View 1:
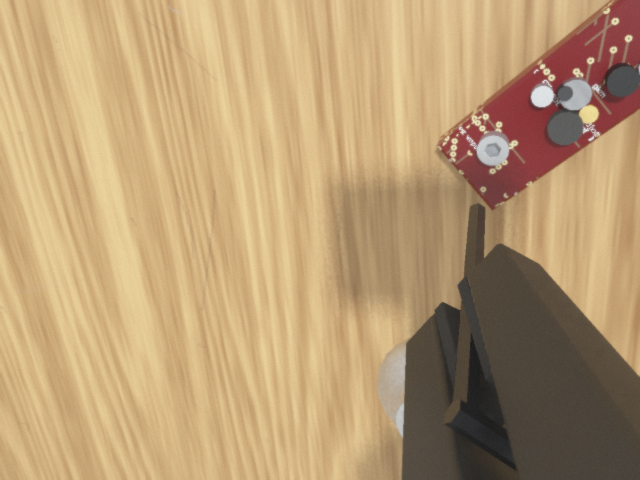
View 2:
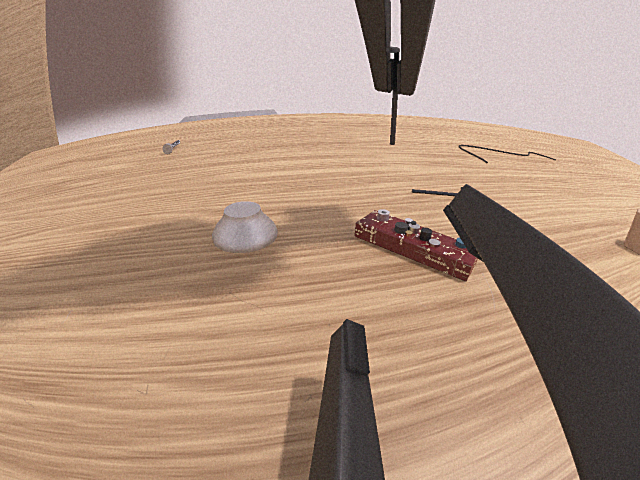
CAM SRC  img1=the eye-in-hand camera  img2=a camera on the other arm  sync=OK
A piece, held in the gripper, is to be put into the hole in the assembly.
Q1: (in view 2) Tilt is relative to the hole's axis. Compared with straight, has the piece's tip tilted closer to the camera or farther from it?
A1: Farther from the camera.
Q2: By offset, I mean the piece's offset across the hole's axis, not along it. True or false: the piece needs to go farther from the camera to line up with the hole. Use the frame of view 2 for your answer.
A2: False
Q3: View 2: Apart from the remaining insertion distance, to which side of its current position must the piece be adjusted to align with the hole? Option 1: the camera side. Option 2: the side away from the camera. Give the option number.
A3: 1
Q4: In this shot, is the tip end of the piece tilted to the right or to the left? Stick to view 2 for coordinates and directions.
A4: It's tilted to the right.
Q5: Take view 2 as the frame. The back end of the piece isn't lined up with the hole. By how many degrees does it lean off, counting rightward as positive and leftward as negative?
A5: -2°
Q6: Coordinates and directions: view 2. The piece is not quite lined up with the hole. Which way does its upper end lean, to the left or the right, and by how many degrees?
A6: To the left, 2°
